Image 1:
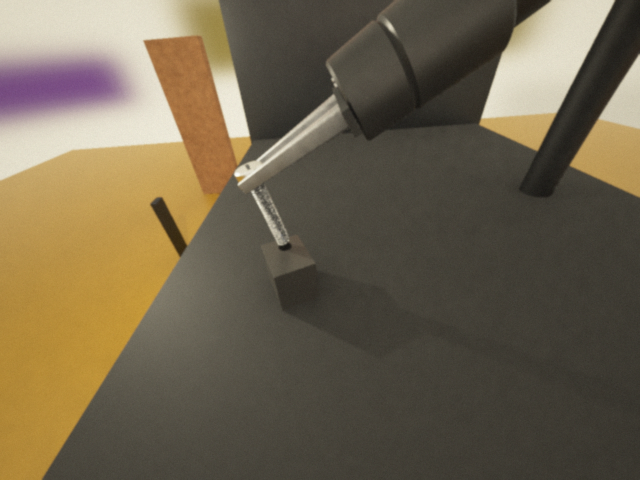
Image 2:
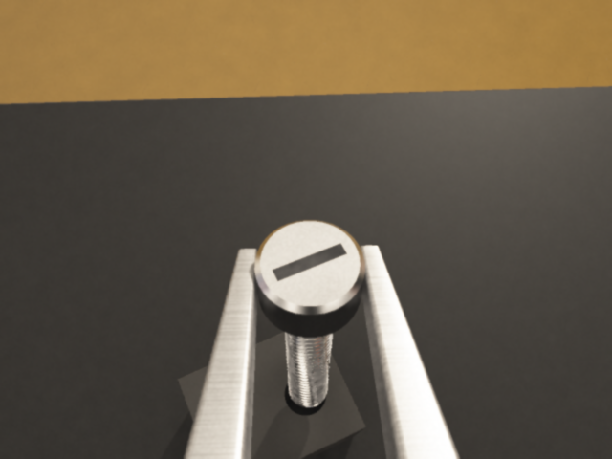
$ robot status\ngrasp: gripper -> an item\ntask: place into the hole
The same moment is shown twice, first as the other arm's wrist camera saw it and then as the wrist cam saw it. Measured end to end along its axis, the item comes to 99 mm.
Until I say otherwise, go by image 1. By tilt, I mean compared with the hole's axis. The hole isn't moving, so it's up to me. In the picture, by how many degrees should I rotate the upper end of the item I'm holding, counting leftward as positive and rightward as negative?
-12.2°
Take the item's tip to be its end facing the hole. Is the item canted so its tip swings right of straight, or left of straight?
Right
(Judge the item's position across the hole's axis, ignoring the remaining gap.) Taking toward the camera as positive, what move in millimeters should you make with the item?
1.1 mm
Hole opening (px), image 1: (285, 246)
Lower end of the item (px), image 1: (283, 241)
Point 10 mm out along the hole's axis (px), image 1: (284, 240)
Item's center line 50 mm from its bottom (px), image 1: (267, 207)
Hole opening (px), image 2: (305, 394)
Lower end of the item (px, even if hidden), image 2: (308, 389)
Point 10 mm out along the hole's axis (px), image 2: (305, 390)
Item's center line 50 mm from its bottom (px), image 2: (308, 337)
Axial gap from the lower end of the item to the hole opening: 8.0 mm
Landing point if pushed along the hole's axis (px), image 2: (307, 392)
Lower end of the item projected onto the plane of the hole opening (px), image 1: (284, 246)
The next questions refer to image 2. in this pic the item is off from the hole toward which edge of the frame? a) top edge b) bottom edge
a
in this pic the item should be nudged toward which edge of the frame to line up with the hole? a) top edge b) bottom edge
b
